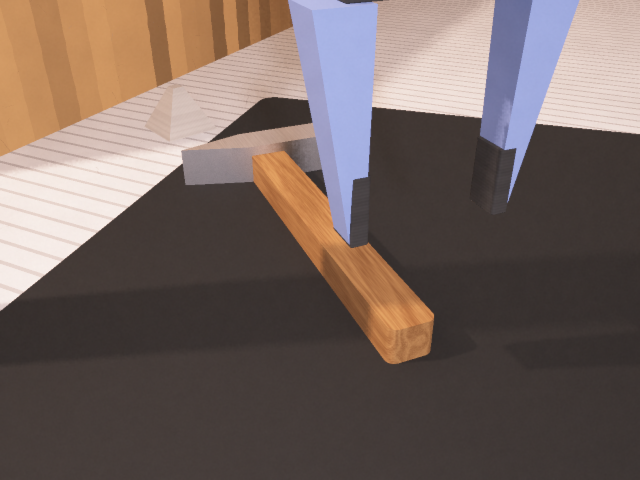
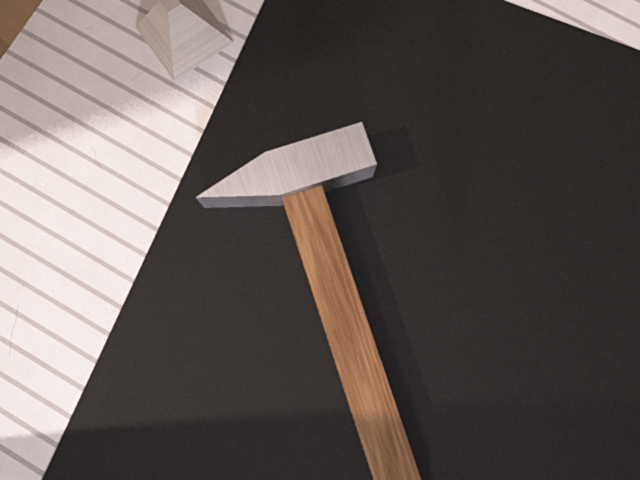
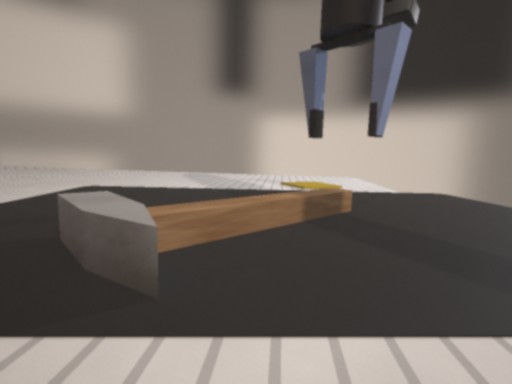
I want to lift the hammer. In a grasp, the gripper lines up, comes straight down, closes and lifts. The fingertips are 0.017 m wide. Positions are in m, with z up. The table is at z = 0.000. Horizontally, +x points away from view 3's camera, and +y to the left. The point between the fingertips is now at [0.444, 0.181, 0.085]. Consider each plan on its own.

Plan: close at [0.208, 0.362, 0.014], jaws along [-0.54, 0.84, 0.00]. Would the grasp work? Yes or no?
No

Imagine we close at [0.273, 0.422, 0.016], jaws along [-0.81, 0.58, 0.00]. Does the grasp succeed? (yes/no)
no
